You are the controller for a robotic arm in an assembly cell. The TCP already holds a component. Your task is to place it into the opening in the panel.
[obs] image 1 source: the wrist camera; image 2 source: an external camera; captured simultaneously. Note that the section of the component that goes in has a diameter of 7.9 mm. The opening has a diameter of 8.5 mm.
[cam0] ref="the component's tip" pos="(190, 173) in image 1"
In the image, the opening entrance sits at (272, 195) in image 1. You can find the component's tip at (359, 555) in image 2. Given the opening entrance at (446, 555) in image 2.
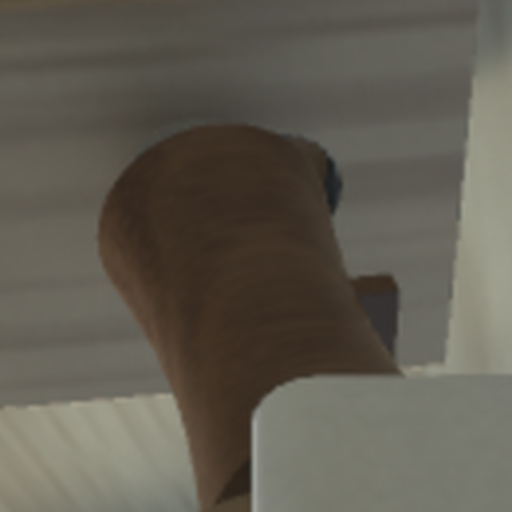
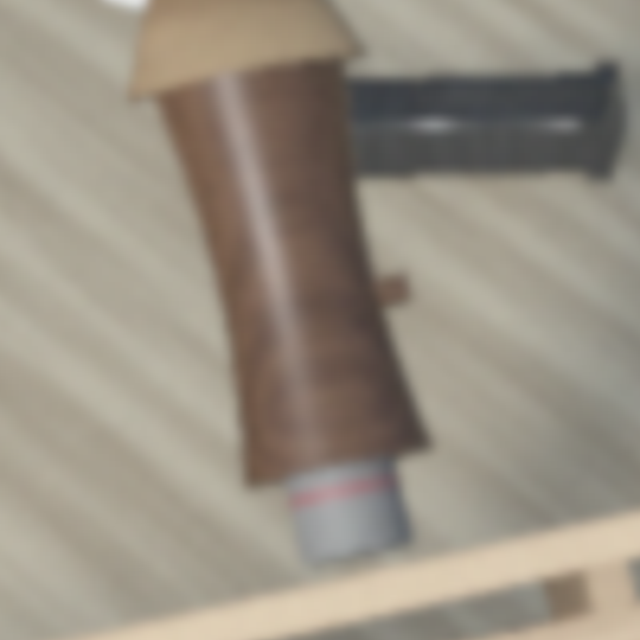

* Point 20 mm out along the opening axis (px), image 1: (356, 387)
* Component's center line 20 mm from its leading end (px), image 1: (271, 359)
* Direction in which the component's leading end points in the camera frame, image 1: [-0.23, -0.34, 0.91]
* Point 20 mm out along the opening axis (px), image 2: (378, 276)
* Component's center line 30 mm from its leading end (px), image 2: (262, 137)
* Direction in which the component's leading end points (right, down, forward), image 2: [0.21, 0.97, 0.06]
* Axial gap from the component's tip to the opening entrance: 1 mm
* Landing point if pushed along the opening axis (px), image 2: (364, 574)
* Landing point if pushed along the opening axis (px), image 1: (186, 161)

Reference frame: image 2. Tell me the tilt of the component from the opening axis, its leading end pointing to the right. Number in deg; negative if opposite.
-0.7

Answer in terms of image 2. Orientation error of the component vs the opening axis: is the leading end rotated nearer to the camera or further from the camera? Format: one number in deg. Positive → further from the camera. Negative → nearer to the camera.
-1.8

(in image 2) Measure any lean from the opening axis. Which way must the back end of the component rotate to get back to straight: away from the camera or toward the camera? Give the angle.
Toward the camera, 1.8°

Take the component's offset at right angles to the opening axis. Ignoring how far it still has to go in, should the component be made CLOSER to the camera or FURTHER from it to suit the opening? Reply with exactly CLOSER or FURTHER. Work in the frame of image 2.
CLOSER

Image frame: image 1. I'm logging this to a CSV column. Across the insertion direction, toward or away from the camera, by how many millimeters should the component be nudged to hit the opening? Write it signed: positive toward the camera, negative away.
-5

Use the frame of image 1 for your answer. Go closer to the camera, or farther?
Farther.

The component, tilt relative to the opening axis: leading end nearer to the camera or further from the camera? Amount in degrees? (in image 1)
Further, 1.2°
